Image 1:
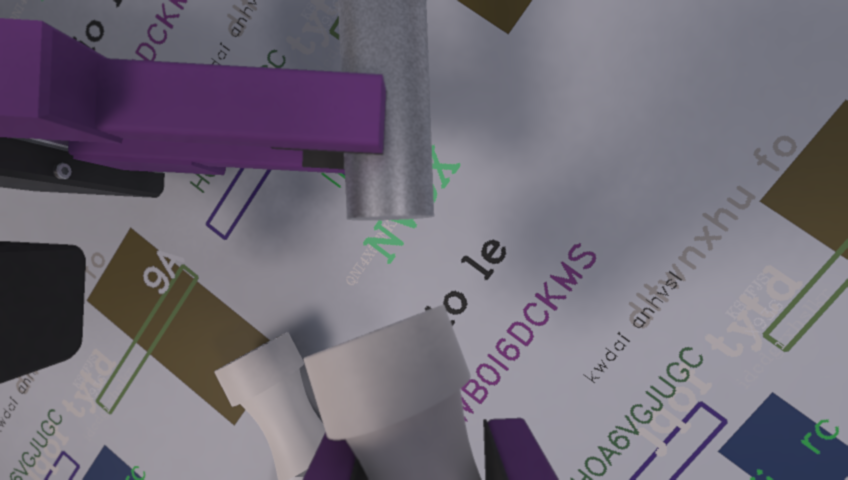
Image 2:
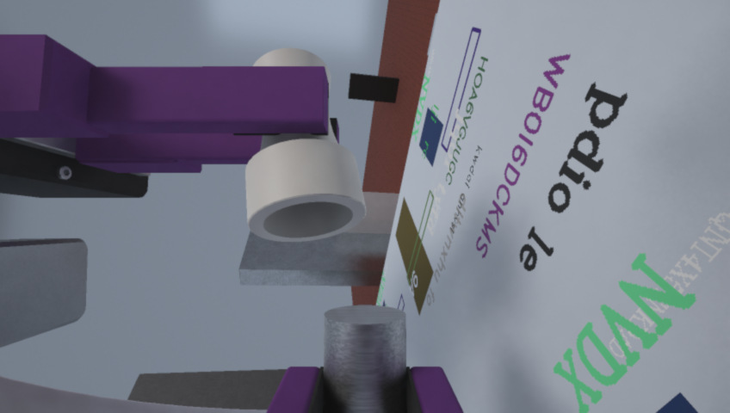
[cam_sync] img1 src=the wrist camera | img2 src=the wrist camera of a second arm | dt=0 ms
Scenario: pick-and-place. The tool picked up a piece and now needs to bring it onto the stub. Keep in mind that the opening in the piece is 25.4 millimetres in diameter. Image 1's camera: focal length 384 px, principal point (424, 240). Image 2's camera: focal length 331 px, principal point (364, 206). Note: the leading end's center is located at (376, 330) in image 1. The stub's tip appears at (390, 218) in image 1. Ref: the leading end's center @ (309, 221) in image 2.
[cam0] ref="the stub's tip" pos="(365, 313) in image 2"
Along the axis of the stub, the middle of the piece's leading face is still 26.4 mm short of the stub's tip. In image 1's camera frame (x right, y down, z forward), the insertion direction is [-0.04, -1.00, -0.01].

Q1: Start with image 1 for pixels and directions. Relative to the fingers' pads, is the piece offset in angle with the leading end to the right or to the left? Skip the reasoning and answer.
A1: Left
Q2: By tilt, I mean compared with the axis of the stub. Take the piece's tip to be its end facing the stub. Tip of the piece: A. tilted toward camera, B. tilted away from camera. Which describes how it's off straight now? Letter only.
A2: B
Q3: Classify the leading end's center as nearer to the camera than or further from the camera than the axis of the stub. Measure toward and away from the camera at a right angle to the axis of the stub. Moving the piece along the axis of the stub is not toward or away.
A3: Nearer
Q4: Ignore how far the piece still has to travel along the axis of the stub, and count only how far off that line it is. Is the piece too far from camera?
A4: No
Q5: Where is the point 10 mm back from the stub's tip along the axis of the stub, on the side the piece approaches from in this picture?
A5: (392, 255)
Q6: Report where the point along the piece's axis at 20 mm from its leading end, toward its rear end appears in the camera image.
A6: (406, 416)
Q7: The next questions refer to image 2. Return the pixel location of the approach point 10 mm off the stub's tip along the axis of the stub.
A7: (365, 278)
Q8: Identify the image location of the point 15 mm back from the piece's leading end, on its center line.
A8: (303, 176)
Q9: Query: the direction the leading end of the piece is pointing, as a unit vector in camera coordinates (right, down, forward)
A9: [0.18, 0.90, -0.40]
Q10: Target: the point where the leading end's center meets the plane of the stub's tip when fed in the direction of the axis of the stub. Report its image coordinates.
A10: (307, 316)
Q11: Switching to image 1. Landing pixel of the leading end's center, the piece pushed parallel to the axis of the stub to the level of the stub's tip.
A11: (371, 215)
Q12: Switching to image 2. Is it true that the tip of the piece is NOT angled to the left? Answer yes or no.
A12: yes
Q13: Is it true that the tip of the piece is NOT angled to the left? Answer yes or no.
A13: yes
